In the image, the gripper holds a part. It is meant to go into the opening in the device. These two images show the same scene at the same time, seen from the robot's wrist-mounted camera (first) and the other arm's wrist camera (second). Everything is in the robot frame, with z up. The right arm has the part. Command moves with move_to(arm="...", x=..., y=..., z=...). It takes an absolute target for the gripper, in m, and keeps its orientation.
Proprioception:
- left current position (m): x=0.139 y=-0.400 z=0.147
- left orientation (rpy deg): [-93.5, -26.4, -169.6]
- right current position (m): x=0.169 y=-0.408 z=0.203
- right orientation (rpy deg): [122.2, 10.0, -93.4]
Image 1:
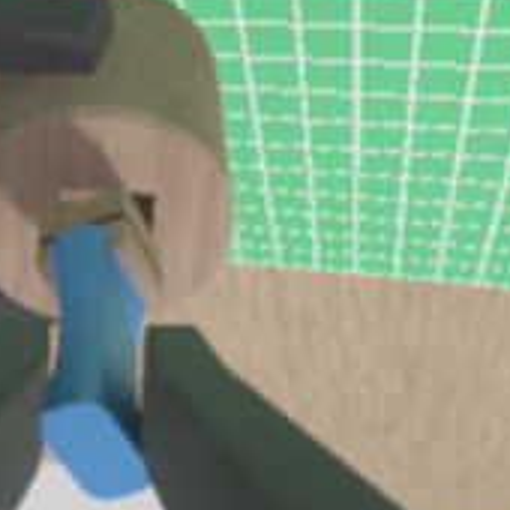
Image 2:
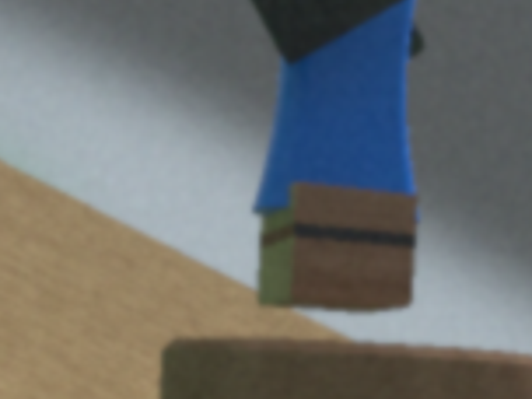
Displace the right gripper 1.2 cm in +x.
move_to(arm="right", x=0.181, y=-0.408, z=0.203)
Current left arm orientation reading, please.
[-93.5, -26.4, -169.6]
